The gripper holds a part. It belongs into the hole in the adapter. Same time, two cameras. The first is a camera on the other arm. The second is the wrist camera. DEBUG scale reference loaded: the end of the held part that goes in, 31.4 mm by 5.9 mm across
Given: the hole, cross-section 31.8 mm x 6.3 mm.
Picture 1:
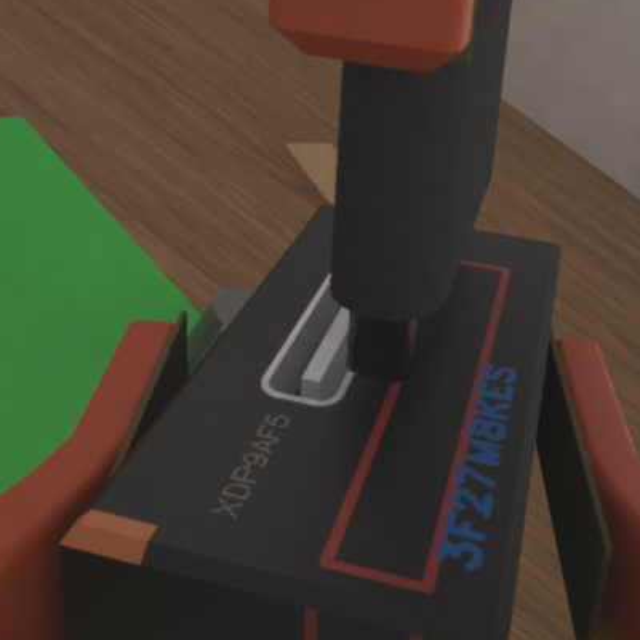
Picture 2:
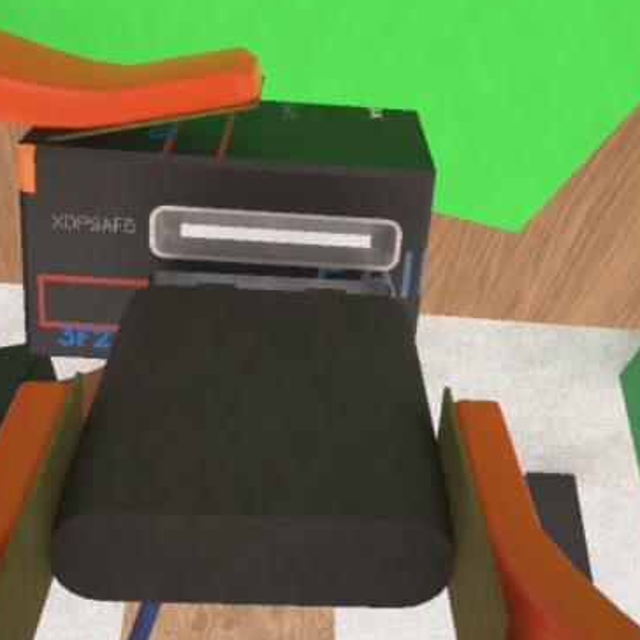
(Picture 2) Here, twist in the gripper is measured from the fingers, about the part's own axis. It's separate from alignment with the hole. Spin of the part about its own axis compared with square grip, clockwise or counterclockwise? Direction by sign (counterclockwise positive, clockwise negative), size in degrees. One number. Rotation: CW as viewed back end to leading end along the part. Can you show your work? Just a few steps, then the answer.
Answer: Across its leading end, its midline runs from (150, 289) to (389, 301)
Square in the fingers, that would run from (150, 289) to (389, 301)
So it's rolled about 0°
So: 0
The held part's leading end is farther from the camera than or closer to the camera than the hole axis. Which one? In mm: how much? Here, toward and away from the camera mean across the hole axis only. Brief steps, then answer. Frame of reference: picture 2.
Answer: Picture 2: leading end at (270, 295), hole at (276, 238)
Picture 1: leading end at (417, 285), hole at (352, 297)
Let g be the gap along the axis, d the offset away from picture 2's camera, and s the offset to the right in picture 2
s ≈ 0.1 mm
In picture 2 it looks 7.4 mm out along the axis: 0.45 g + 0.89 d = 7.4
In picture 1 it looks 1.5 mm out along the axis: 0.83 g - 0.17 d + 0.53 s = 1.5
Solving: g = 3.1 mm, d = 6.7 mm
So: 6.7 mm farther
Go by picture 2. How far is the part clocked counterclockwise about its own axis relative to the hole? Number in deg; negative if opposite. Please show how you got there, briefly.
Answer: Across its leading end, its midline runs from (150, 289) to (389, 301)
Matched to the hole, that would run from (150, 289) to (389, 301)
So it's rolled about 0°
So: 0
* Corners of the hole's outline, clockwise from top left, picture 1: (367, 223), (416, 232), (331, 404), (263, 389)
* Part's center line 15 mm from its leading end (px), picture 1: (429, 149)
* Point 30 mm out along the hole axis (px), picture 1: (369, 21)
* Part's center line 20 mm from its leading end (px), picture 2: (265, 387)
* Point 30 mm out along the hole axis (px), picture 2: (262, 371)
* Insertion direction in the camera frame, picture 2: [-0.03, -0.34, 0.94]
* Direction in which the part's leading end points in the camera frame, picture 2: [-0.05, -0.34, 0.94]
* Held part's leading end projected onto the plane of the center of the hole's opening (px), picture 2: (272, 283)
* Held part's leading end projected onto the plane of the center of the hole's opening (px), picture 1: (414, 310)
